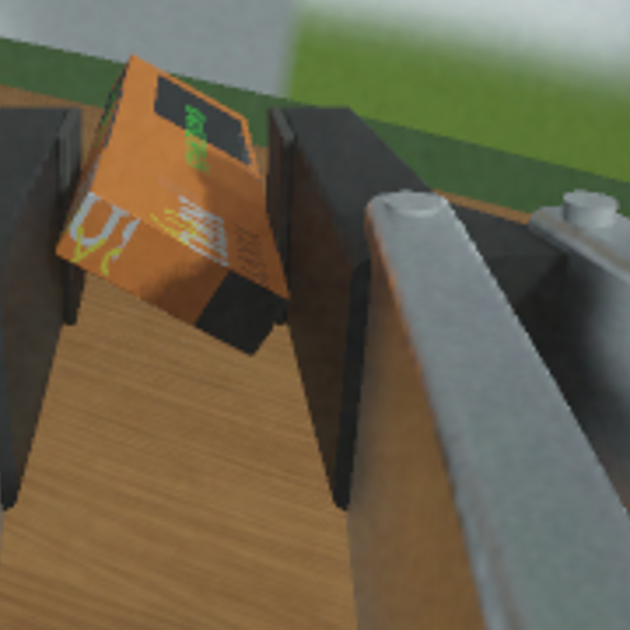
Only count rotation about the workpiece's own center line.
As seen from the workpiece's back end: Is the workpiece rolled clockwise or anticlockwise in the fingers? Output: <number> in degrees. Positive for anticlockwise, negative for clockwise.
-30
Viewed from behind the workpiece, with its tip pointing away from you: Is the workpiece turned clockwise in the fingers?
Yes
